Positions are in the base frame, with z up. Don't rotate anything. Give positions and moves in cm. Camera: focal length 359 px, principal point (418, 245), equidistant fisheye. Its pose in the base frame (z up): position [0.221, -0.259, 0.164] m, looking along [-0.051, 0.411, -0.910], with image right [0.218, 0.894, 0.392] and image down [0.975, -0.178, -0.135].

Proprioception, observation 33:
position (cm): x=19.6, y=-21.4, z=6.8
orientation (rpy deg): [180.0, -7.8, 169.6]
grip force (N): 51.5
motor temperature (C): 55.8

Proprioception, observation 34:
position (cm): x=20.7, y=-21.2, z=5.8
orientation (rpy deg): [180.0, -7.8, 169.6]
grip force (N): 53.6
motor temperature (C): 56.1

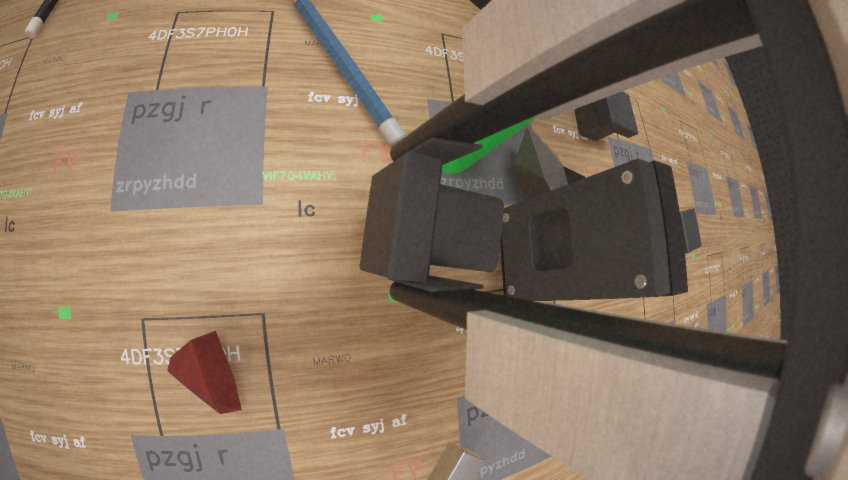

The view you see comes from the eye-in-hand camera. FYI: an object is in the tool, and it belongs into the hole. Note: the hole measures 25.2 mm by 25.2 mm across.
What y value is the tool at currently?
-21.2

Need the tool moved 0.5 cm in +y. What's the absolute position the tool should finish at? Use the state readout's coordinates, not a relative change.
x=20.7, y=-20.7, z=5.8

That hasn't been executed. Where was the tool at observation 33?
x=19.6, y=-21.4, z=6.8

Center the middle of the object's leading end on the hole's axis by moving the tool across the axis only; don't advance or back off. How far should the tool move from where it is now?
x=0.0, y=0.0, z=-1.0
